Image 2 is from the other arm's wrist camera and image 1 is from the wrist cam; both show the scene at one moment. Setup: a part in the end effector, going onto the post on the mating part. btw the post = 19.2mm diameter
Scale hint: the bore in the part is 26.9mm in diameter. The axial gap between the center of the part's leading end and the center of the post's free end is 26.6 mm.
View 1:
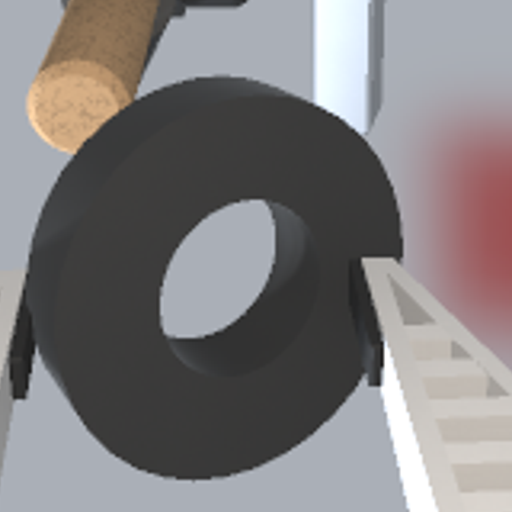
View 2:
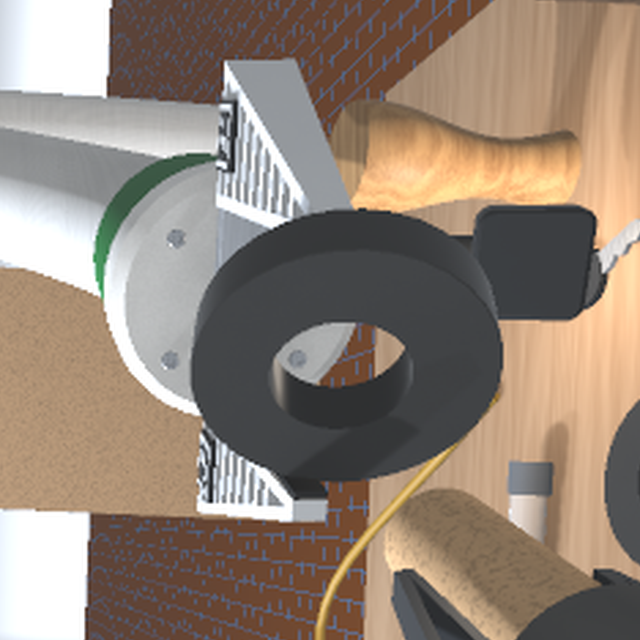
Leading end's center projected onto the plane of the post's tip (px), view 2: (384, 405)
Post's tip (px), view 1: (77, 113)
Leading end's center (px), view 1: (202, 256)
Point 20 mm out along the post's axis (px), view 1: (57, 171)
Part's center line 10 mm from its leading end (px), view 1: (231, 279)
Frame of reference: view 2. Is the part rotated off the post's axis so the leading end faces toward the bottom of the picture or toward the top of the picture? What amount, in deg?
Down, 29°
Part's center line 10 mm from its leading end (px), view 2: (339, 346)
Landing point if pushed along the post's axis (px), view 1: (210, 168)
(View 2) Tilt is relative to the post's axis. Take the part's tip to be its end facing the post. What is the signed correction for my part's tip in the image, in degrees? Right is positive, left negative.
10°
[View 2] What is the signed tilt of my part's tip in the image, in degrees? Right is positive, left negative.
-10°
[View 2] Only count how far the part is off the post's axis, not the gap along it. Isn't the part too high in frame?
Yes
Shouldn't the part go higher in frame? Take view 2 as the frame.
No
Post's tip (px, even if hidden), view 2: (434, 536)
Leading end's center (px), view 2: (339, 378)
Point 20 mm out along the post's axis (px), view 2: (396, 503)
